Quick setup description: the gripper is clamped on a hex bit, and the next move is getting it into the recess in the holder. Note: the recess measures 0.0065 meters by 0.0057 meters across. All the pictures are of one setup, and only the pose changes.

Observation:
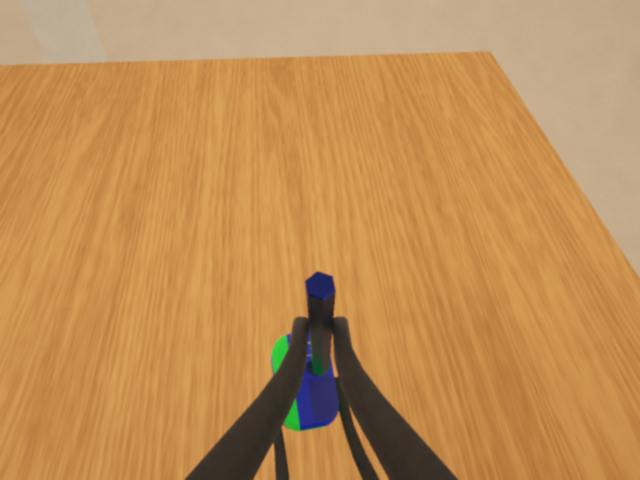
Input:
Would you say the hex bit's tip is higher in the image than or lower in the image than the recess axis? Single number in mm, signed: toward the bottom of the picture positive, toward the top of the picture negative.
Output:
1.1
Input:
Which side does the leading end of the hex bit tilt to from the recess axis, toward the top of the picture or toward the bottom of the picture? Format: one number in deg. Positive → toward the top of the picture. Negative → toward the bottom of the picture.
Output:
-5
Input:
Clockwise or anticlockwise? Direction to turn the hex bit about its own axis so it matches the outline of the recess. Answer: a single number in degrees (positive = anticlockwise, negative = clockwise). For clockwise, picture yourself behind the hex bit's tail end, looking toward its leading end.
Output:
0
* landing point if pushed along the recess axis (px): (317, 370)

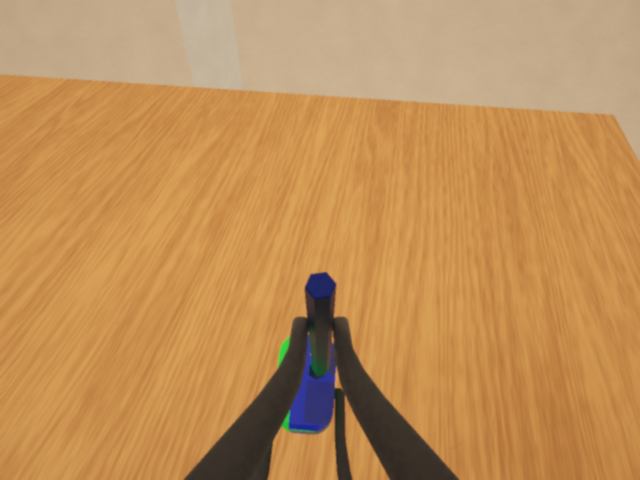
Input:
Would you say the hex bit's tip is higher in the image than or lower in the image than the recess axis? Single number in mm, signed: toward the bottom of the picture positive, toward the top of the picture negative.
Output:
0.9
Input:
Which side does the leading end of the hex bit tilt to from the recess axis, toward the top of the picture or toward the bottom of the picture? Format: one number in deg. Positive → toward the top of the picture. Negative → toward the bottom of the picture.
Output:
0
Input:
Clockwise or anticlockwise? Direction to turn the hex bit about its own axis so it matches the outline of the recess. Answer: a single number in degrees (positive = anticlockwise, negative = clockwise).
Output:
18
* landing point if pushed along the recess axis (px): (320, 373)

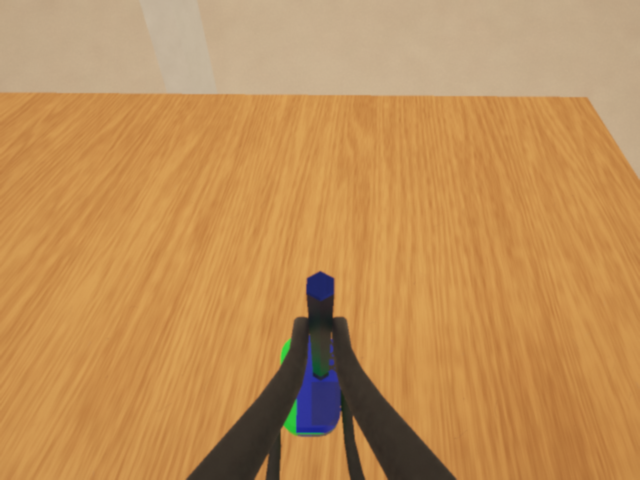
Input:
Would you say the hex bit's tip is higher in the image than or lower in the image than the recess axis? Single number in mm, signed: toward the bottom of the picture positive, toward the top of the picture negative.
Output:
0.0
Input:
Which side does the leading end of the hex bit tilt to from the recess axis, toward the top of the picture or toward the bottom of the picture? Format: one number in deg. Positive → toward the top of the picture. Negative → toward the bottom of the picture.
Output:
0
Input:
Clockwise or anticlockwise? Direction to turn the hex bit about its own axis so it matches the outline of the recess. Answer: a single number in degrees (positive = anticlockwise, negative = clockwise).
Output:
0
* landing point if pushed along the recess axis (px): (320, 371)

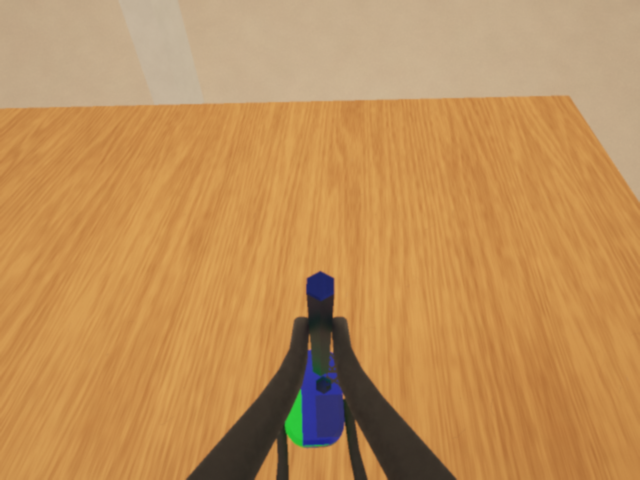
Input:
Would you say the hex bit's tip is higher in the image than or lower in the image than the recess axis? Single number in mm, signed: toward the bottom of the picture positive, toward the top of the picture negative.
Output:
-3.1
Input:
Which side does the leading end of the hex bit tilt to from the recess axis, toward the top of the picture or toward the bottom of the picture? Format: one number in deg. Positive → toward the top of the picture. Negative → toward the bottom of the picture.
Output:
0
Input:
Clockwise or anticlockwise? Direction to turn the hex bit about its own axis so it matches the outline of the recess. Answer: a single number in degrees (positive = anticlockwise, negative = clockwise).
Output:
2
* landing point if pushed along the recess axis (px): (320, 376)

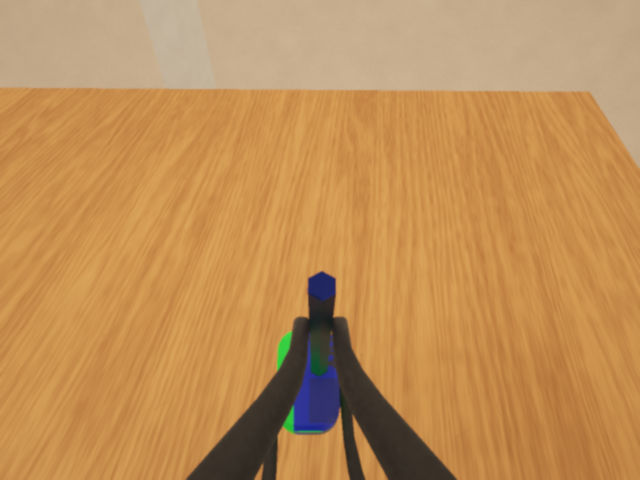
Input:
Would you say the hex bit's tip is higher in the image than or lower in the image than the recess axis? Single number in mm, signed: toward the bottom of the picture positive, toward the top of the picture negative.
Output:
0.1
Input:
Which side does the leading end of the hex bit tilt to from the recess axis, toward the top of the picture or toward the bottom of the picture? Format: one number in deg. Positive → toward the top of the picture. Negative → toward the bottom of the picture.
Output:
0
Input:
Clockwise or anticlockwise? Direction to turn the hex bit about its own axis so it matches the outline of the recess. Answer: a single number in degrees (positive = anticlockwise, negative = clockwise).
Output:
0
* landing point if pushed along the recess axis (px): (319, 367)

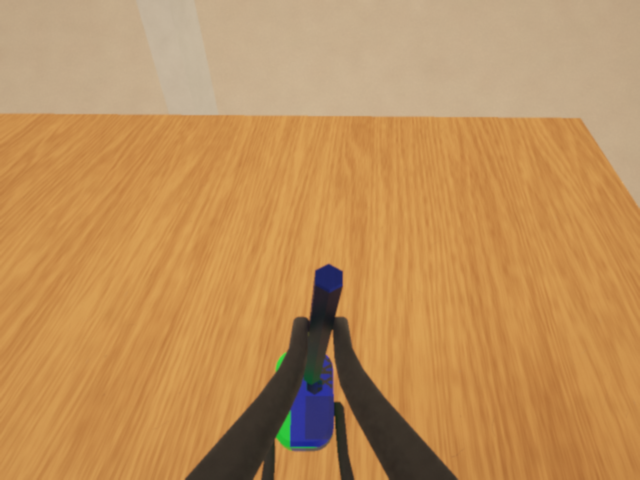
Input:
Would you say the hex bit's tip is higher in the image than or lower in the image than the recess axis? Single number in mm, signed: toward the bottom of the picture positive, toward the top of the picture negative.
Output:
-0.8
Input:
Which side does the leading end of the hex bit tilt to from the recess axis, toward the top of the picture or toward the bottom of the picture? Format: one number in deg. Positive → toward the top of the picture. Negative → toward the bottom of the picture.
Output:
-1
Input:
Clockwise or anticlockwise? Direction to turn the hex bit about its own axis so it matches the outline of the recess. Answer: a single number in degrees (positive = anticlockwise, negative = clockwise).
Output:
0
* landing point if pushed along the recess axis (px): (312, 383)
